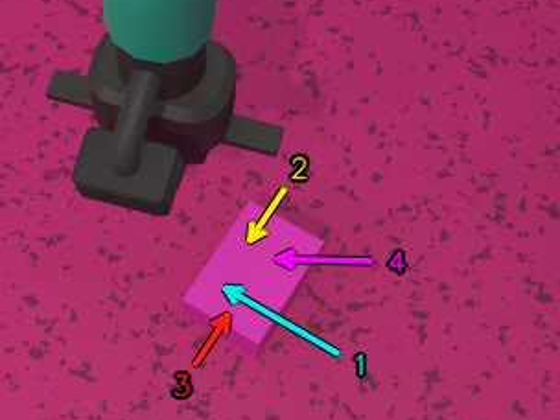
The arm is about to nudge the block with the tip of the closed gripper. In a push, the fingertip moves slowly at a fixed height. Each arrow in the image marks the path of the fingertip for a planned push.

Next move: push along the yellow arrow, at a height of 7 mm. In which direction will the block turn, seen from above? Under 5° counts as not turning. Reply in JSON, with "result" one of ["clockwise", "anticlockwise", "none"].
{"result": "anticlockwise"}
